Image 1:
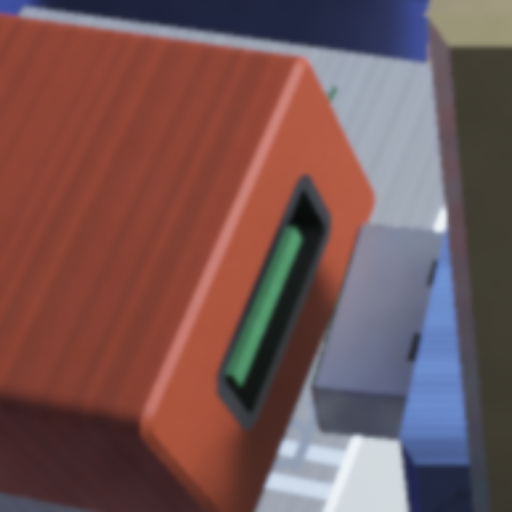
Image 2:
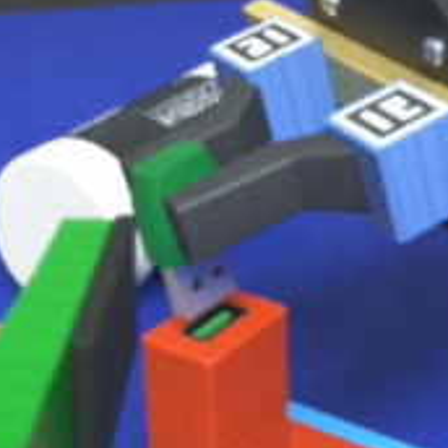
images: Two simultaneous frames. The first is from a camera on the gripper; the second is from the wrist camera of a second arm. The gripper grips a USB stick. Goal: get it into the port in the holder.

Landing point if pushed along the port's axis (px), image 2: [207, 318]

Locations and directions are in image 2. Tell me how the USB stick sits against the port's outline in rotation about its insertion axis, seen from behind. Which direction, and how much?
Clockwise, 12 degrees

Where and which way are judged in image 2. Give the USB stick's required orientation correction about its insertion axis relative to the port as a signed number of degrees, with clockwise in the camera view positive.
-12°

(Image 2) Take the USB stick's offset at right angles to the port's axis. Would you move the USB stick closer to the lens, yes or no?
Yes

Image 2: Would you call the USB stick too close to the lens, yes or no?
No
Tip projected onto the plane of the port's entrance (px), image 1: [286, 315]
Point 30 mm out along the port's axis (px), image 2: [209, 169]

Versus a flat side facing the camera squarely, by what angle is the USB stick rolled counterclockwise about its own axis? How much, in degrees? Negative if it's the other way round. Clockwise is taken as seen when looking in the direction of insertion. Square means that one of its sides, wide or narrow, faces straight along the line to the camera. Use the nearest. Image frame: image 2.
33
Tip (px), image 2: [206, 302]
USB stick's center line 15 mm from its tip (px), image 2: [187, 230]

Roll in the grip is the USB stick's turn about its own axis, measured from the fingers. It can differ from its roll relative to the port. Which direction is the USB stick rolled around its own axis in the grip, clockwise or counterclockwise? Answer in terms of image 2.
Counterclockwise
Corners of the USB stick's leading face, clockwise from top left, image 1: [359, 220], [366, 269], [317, 435], [308, 387]
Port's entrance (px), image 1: [276, 299]

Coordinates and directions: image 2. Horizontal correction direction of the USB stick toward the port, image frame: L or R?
R

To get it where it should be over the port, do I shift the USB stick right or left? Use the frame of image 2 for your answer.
right
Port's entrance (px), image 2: [215, 321]
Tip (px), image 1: [339, 325]
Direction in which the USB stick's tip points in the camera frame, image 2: [0.20, 0.90, 0.38]

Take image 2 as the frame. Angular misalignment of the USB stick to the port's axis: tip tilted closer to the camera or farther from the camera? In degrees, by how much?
1° farther
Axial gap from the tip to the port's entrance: 3 mm

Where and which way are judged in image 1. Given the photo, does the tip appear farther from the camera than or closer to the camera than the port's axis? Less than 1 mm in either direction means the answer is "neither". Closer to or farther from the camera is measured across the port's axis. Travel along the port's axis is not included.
Farther

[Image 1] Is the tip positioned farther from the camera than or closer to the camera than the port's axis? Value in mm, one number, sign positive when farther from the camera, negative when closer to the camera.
2
